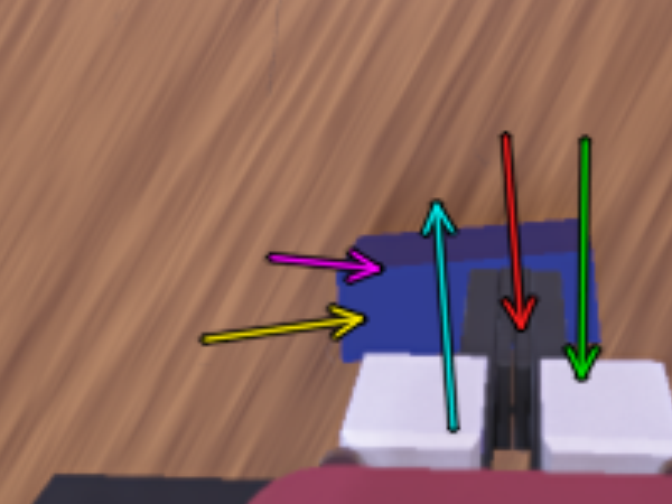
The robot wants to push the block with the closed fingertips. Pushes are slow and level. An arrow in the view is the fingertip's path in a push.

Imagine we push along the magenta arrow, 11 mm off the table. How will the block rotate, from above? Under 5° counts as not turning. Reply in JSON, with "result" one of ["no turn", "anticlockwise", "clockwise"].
{"result": "no turn"}
